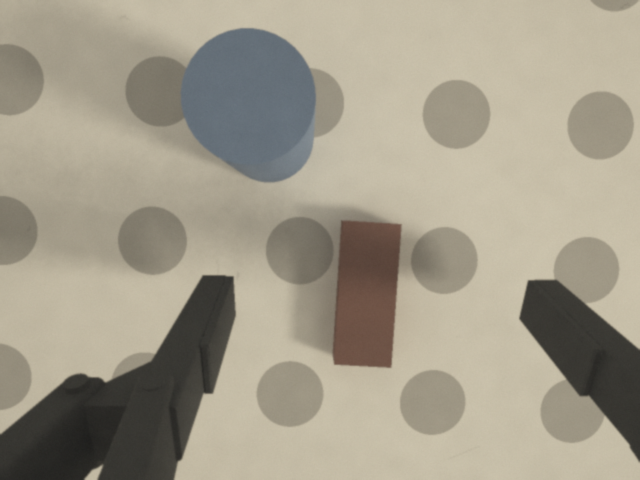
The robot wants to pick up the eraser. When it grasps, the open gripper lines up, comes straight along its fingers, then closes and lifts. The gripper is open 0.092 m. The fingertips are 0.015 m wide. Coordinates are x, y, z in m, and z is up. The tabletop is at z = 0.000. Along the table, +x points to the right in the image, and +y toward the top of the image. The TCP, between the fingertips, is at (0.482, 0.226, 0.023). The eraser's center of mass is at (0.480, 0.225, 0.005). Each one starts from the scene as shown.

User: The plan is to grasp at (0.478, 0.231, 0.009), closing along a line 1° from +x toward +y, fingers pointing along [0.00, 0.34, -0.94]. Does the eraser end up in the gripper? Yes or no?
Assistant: Yes

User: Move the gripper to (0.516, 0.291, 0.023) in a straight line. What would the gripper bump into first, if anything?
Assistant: The cylinder

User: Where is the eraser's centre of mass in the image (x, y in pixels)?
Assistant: (365, 292)

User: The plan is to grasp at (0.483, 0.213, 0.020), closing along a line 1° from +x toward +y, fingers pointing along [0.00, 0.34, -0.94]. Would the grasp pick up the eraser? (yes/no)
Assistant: no

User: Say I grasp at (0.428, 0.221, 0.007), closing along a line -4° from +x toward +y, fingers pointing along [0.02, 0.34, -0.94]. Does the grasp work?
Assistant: No.

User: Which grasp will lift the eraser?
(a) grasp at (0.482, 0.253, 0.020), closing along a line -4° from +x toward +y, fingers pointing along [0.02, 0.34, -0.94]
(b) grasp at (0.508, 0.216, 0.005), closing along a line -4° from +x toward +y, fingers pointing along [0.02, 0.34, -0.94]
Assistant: (b)

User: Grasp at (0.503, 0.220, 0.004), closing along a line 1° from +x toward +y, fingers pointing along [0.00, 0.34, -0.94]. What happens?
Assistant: It's held firmly, and lifts cleanly.

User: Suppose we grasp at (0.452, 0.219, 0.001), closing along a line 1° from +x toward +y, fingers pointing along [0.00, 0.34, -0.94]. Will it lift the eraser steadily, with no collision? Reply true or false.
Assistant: false

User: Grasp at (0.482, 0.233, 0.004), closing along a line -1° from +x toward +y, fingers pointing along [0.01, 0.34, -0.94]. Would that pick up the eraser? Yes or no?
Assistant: Yes

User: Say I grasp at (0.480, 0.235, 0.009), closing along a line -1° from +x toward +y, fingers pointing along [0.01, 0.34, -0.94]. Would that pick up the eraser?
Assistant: Yes

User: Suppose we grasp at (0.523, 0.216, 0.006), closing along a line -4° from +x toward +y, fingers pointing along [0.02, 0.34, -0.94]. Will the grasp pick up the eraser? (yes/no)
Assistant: no
